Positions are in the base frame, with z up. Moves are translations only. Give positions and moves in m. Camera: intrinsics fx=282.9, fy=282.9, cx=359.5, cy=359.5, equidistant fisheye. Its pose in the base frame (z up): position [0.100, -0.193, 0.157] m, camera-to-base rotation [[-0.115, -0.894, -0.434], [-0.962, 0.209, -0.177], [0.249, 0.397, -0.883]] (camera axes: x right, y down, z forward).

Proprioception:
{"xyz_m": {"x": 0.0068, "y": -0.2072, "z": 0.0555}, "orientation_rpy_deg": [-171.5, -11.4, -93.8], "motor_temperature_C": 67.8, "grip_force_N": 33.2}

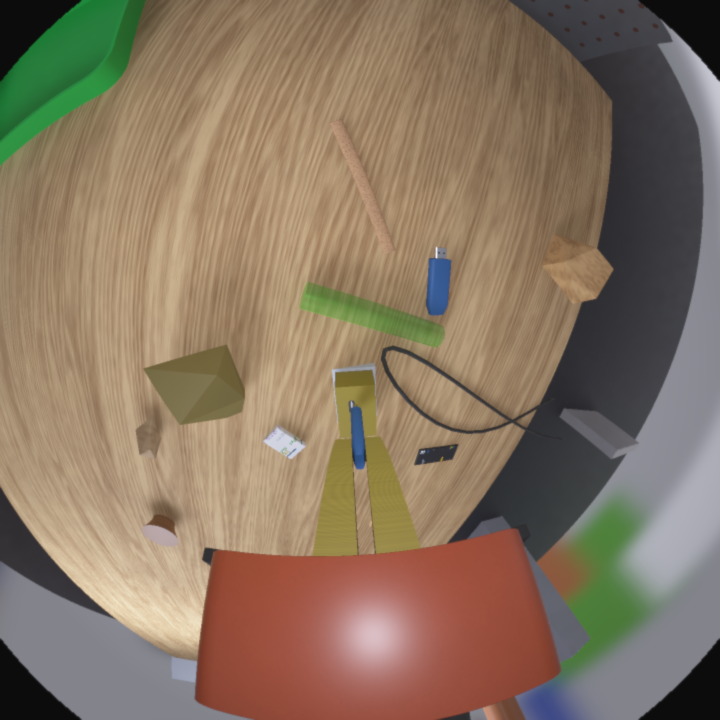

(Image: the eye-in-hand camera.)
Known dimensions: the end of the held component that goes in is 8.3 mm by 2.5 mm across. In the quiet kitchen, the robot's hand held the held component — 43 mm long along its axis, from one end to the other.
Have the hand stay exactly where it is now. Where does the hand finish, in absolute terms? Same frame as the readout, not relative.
{"x": 0.0068, "y": -0.2072, "z": 0.0555}

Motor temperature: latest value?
67.8 C

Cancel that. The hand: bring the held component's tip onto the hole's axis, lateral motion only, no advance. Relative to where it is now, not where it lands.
{"x": 0.0001, "y": 0.0022, "z": -0.0004}
